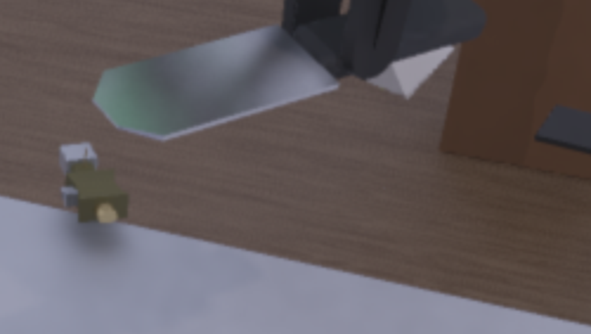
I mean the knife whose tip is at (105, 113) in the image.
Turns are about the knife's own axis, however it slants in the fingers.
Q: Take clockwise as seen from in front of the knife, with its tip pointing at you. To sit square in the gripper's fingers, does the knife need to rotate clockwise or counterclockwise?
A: Counterclockwise

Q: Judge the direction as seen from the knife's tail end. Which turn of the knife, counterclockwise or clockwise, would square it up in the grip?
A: Clockwise

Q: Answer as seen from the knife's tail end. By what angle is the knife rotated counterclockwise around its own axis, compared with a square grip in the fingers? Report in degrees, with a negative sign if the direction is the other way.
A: +15.6
